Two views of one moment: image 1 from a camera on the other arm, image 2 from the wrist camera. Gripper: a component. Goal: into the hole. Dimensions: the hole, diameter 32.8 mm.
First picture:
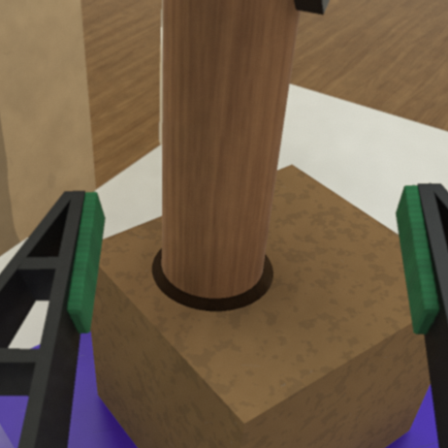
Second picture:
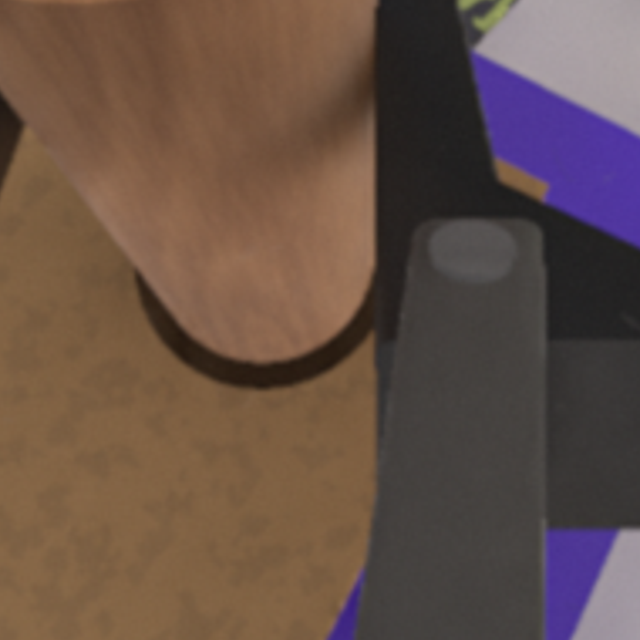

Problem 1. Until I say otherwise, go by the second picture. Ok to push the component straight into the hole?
Yes. It's lined up and straight, so guide it straight in.

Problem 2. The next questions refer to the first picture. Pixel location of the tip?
x=212, y=263

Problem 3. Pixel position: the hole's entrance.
x=212, y=268

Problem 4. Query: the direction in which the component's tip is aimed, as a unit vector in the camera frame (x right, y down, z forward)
[-0.02, 0.73, 0.68]

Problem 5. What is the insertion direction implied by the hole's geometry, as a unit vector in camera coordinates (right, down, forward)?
[-0.02, 0.73, 0.68]

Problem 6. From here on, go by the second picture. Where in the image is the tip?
x=265, y=248

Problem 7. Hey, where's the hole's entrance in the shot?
x=265, y=253

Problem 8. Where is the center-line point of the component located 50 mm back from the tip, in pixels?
x=230, y=143

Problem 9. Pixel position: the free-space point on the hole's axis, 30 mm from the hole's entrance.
x=247, y=198

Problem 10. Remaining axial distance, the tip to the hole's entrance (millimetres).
2.1 mm

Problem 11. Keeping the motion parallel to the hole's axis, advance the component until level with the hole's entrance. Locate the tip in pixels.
x=266, y=251

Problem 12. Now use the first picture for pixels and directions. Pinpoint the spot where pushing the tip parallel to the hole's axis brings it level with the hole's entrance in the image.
x=211, y=269

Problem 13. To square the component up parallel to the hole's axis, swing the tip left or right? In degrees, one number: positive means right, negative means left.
0
